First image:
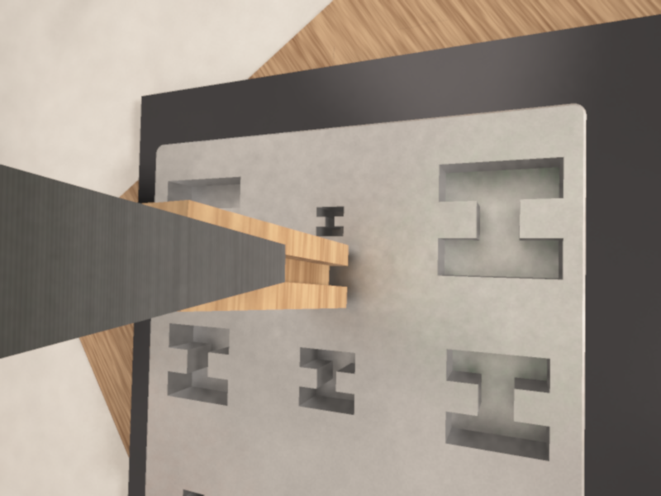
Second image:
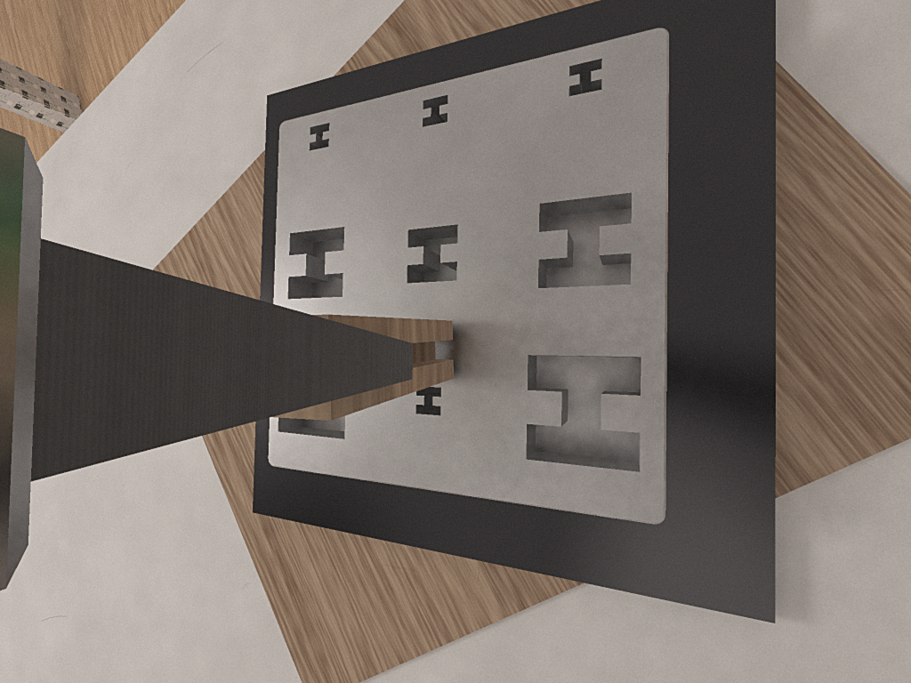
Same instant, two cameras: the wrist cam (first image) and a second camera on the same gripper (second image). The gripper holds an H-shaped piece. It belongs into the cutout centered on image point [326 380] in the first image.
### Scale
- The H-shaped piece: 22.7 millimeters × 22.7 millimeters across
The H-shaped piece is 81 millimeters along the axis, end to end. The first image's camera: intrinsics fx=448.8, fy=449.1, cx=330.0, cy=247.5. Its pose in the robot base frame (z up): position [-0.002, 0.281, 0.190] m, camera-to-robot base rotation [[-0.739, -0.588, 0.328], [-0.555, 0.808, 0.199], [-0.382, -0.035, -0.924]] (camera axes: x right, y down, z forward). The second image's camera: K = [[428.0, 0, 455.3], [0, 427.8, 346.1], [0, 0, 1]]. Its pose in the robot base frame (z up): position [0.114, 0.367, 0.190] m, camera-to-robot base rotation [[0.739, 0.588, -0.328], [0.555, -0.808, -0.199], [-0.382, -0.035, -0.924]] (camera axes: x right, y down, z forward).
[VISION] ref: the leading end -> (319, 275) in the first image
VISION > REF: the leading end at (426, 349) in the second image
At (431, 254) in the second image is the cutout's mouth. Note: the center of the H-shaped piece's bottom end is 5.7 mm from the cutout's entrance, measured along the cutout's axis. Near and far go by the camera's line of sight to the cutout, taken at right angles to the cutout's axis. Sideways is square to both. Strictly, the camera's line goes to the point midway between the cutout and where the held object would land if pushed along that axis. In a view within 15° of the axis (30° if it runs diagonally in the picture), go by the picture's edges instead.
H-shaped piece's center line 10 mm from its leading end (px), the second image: (416, 351)
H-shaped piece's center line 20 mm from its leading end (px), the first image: (291, 272)
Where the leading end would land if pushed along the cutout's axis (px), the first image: (325, 275)
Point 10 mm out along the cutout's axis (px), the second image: (420, 248)
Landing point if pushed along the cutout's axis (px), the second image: (432, 350)
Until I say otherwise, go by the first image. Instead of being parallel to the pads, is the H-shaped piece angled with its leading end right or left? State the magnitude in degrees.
Right, 4°
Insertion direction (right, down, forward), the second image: [0.38, 0.03, 0.92]
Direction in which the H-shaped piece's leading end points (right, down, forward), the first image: [0.44, 0.11, 0.89]
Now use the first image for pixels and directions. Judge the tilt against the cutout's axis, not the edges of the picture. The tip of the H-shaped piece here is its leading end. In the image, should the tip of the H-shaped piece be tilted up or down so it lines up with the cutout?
up
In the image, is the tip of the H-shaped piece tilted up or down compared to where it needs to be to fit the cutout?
down
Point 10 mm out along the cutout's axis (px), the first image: (315, 386)
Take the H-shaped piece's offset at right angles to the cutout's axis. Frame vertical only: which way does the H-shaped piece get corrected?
Toward the bottom
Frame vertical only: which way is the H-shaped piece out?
Toward the top
